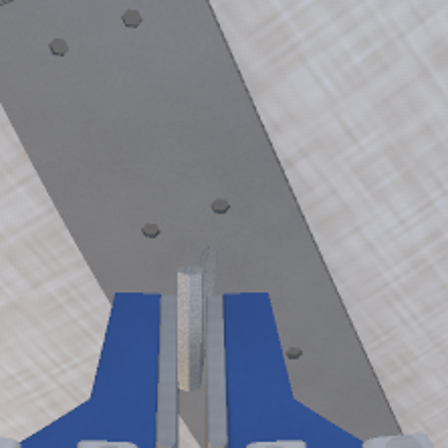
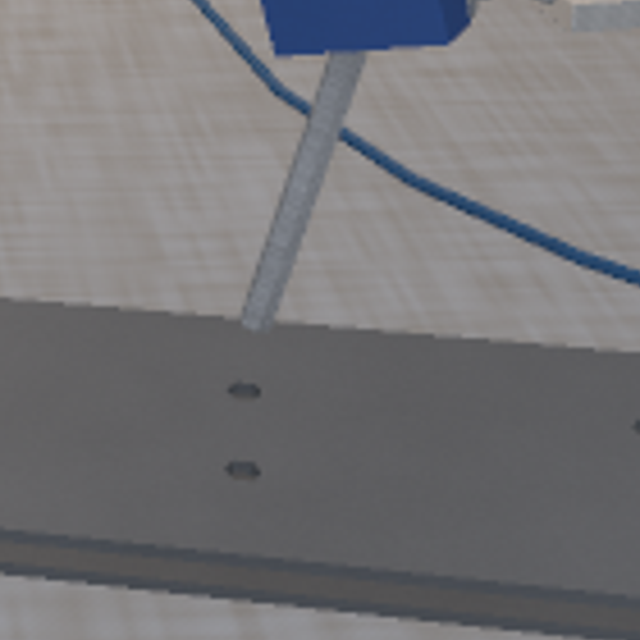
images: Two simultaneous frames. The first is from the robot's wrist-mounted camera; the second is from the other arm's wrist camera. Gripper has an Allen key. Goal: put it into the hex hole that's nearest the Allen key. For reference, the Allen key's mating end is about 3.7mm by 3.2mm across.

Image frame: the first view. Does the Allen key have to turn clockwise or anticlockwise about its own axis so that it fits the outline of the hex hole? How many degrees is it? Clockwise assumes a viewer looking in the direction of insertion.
Unclear from this view: somewhere between 14° anticlockwise and 46° anticlockwise. I'd look again from closer, or from another side.
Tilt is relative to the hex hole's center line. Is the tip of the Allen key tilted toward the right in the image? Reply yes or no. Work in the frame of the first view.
yes
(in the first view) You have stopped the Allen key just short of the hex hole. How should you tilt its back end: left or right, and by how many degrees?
Right, 4°
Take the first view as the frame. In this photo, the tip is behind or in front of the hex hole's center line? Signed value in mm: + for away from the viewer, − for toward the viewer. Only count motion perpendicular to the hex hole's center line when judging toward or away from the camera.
1.0
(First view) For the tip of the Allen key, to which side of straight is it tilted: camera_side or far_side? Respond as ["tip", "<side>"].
["tip", "far_side"]
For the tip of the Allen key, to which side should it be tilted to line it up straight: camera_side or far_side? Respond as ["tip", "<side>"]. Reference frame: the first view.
["tip", "camera_side"]
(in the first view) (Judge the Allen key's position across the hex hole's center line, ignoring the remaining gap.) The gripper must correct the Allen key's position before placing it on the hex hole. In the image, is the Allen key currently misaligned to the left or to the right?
To the left
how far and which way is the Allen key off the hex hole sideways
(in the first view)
2.6 mm left
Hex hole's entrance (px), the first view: [220, 206]
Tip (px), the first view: [209, 253]
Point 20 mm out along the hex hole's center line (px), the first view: [223, 256]
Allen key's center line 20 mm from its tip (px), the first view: [203, 295]
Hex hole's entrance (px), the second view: [242, 470]
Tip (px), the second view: [254, 324]
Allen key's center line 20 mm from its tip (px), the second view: [309, 167]
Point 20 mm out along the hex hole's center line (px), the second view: [256, 316]
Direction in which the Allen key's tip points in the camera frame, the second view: [-0.19, 0.86, 0.47]
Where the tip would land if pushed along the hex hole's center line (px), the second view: [242, 456]
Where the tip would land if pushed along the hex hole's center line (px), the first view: [208, 210]
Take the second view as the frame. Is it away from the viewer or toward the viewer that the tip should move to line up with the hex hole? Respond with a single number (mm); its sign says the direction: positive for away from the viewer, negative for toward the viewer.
-2.7
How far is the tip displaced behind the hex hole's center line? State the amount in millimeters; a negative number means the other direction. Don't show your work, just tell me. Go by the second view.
2.7
